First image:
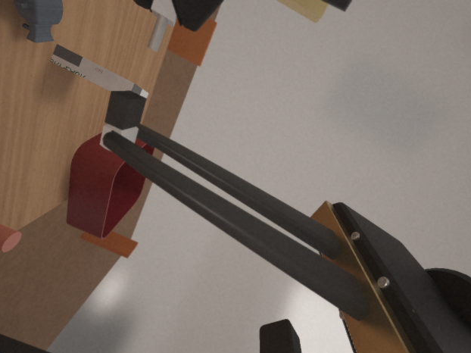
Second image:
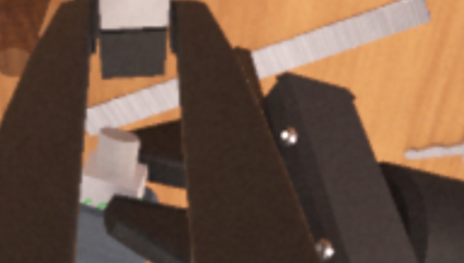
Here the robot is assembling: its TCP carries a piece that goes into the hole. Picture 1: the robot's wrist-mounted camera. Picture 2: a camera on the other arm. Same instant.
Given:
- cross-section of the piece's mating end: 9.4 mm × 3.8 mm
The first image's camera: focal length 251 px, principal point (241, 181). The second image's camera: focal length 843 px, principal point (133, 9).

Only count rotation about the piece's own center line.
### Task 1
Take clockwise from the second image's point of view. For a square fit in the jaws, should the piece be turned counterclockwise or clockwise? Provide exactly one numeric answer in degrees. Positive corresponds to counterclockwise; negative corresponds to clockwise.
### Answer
22

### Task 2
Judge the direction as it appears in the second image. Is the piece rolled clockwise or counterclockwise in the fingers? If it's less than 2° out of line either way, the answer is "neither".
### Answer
clockwise

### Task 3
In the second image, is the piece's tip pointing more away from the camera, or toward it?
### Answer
toward
